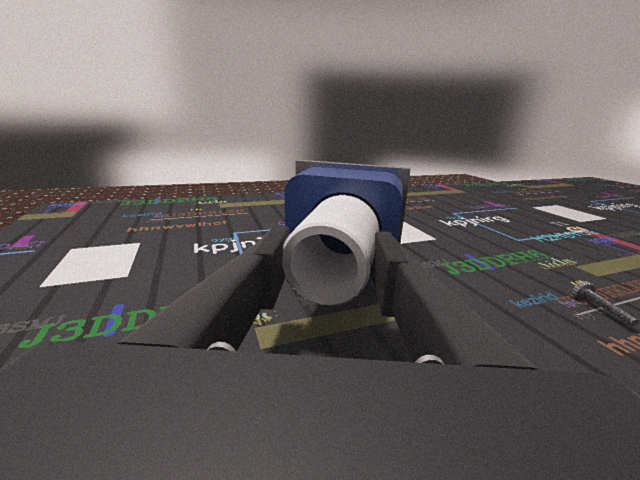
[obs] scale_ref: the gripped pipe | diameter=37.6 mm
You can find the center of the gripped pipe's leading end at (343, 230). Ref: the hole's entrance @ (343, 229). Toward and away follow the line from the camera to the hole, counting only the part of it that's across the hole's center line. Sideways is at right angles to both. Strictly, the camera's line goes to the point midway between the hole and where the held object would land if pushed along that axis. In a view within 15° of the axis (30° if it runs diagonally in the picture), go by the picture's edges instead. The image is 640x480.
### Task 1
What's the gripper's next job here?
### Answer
It's lined up and straight, so guide it straight in.
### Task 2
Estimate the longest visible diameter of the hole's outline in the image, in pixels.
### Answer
76
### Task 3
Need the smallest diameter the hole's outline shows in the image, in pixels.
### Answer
71
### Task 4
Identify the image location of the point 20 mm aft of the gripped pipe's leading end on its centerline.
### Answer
(336, 243)
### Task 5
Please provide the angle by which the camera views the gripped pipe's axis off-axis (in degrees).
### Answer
22
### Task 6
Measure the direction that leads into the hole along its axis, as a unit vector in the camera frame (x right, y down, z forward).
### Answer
[0.23, -0.36, 0.90]
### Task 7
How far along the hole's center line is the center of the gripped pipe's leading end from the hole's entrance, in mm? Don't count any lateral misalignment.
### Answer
0.2 mm
